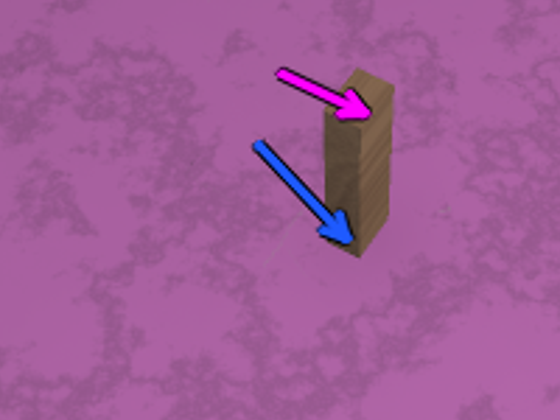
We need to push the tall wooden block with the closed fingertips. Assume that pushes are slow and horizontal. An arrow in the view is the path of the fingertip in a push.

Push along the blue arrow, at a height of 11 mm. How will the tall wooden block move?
It slides, and turns counterclockwise by about 55° (seen from above).
